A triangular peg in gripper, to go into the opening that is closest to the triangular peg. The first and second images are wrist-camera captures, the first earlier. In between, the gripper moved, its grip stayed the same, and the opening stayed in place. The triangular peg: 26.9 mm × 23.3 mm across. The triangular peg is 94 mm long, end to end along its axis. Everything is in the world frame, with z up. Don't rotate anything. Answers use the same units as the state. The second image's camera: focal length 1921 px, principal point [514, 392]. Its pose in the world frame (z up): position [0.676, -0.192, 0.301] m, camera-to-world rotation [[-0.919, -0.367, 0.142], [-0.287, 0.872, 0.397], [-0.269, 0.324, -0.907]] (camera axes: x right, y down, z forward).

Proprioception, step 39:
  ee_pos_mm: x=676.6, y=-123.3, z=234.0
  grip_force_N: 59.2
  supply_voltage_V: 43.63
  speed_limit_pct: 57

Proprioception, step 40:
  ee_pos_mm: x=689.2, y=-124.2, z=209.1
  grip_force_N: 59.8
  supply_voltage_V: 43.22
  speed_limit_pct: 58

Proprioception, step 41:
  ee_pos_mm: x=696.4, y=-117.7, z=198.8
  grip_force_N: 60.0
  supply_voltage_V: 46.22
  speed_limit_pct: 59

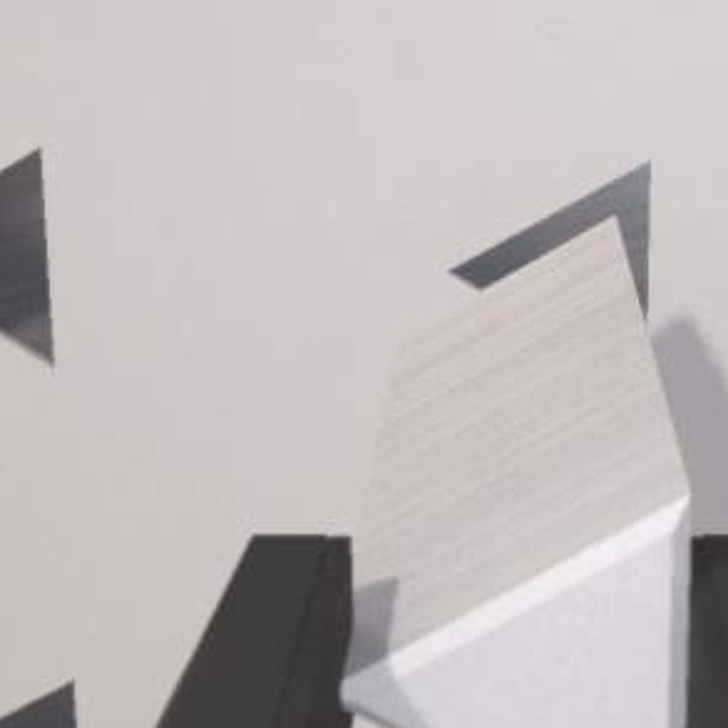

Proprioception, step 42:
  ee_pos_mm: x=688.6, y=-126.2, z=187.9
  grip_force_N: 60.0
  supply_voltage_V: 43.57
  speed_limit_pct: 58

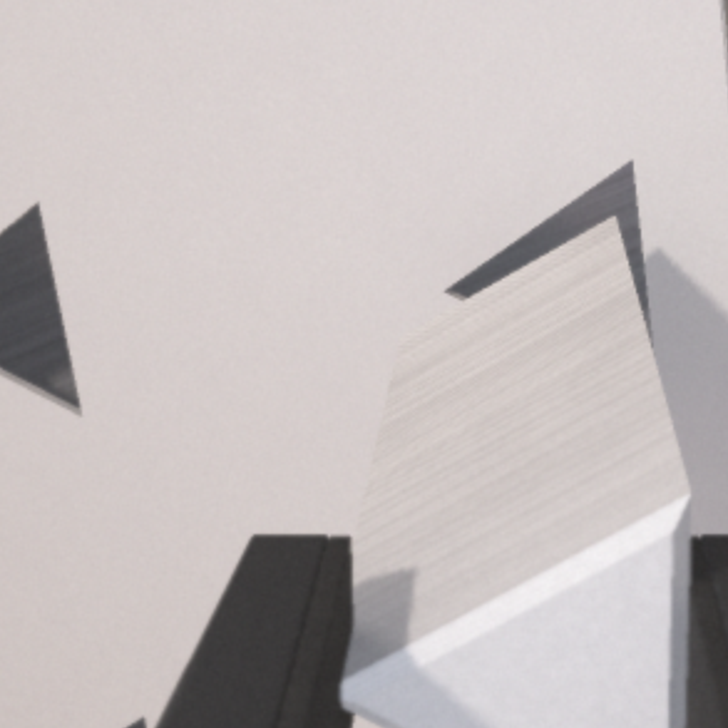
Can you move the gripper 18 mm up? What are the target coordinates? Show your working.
Now at x=688.6, y=-126.2, z=187.9
Move by x=0.0, y=0.0, z=18.0
x: 688.6 + 0.0 = 688.6
y: -126.2 + 0.0 = -126.2
z: 187.9 + 18.0 = 205.9
Answer: x=688.6, y=-126.2, z=205.9

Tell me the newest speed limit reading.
58%

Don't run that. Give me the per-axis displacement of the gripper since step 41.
x=-7.8, y=-8.5, z=-10.9

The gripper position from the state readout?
x=688.6, y=-126.2, z=187.9
